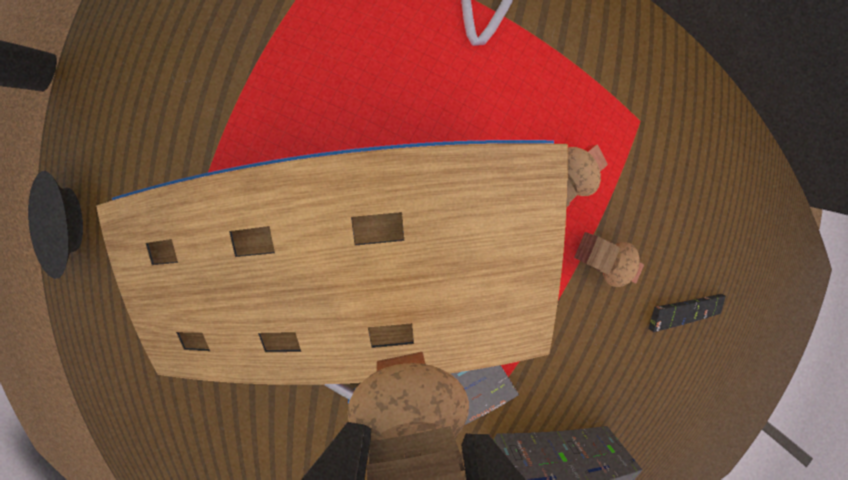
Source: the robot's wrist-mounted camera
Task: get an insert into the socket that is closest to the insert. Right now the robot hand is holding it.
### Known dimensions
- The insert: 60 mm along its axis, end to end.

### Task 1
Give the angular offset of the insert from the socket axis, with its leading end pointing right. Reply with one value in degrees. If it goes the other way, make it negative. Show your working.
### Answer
Leading end at (402, 365)
30 mm back along its center line: (411, 436)
If it were straight, that would be at (409, 436)
The difference has a component of 2.8 px right
At about 3.85 px/mm, that's 2.8 / 3.85 = 0.7 mm
Its back end leans asin(0.7 / 30) = 1° that way, so its leading end points left
Answer: -1

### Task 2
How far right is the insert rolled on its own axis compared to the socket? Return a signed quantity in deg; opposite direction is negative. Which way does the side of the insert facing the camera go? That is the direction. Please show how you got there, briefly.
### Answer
Across its leading end, its midline runs from (381, 370) to (423, 360)
Matched to the socket, that would run from (380, 368) to (424, 362)
So it's rolled about 7° left
Answer: -7

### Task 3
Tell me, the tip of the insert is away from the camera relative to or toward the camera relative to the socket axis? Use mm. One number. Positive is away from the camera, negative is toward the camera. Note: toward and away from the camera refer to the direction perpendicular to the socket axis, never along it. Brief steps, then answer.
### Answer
Leading end at (402, 365), socket at (391, 336)
Gap along the axis ≈ 11.9 mm
Pushed straight in, it lands at (400, 345)
Its miss has a component of 9.5 px away from the camera
Scale that way ≈ 2.2 px/mm
Offset = 9.5 / 2.2 = 4.3 mm
Answer: 4.3

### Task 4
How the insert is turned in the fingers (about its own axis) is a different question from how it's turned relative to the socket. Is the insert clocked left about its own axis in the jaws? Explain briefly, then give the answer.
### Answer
Across its leading end, its midline runs from (381, 370) to (423, 360)
Square in the fingers, that would run from (380, 364) to (424, 366)
So it's rolled about 20° left
Answer: yes

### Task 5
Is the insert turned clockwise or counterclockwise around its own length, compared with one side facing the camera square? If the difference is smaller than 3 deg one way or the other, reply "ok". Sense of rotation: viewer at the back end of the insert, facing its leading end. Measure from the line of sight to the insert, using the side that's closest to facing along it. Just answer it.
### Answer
counterclockwise

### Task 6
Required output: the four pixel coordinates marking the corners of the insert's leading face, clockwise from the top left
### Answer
(377, 360), (421, 351), (426, 370), (384, 378)

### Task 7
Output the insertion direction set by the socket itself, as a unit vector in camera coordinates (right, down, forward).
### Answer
[-0.11, -0.30, 0.95]

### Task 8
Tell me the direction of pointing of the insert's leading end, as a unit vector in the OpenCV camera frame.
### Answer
[-0.14, -0.30, 0.95]

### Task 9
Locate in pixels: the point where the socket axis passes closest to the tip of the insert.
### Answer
(392, 356)
